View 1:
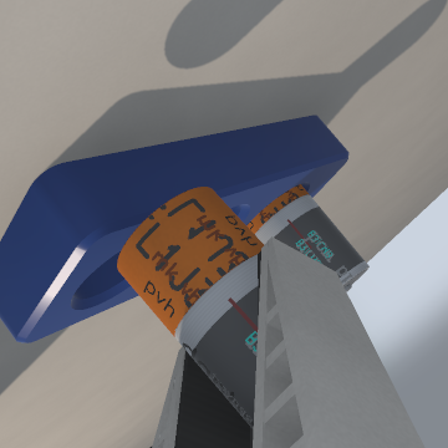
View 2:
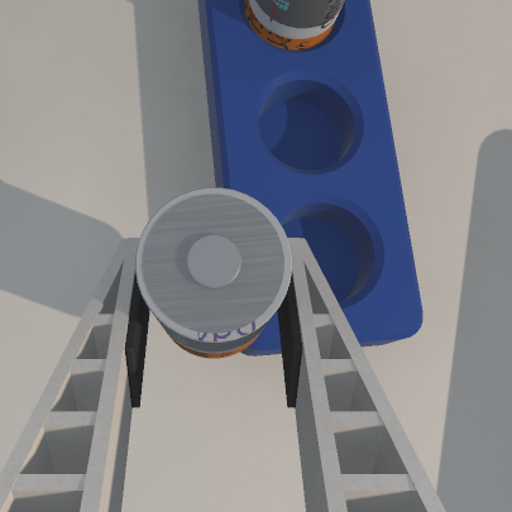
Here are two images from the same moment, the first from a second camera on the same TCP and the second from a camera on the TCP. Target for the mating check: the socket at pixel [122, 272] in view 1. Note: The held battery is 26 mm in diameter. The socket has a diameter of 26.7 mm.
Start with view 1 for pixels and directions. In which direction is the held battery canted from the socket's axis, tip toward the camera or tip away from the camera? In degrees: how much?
Away, 4°

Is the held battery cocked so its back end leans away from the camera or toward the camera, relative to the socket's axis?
Toward

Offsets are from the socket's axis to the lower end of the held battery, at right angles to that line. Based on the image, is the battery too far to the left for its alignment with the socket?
No

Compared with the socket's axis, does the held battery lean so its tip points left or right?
Left

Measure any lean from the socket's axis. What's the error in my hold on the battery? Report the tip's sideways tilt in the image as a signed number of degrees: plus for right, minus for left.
-3°

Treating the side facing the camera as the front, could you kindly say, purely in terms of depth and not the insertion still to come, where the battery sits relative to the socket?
In front of it

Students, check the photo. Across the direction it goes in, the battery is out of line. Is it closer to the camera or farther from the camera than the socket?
Closer
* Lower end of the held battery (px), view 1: (166, 231)
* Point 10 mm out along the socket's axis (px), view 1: (146, 302)
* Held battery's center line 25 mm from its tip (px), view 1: (244, 318)
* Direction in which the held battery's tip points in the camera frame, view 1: [-0.66, -0.72, 0.23]
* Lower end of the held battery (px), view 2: (213, 302)
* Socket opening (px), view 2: (326, 250)
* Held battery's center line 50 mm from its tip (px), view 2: (213, 261)
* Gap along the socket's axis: 7 mm
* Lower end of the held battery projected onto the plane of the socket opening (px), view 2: (210, 307)
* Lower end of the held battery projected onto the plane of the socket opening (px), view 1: (145, 204)
